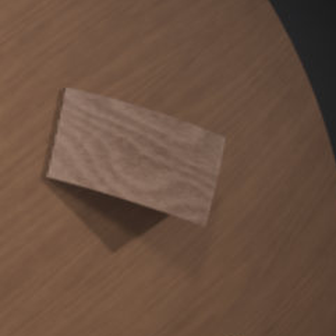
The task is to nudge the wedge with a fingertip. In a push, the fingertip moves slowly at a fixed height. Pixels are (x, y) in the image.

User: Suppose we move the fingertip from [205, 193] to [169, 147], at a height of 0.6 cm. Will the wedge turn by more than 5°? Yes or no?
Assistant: Yes
